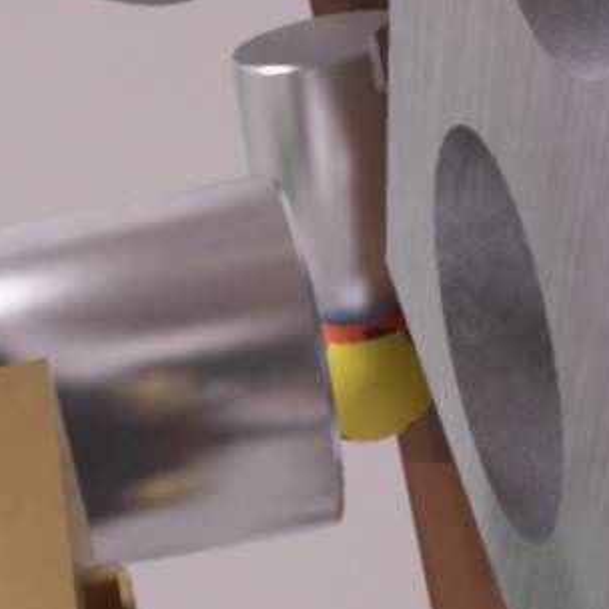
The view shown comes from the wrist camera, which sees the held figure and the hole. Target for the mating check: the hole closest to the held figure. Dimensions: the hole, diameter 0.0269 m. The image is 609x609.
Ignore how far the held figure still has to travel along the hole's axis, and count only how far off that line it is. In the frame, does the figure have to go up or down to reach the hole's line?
It has to go down in the frame.

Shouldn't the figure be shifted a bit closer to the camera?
No

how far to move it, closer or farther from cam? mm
farther, 0.9 mm

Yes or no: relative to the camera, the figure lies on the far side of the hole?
No
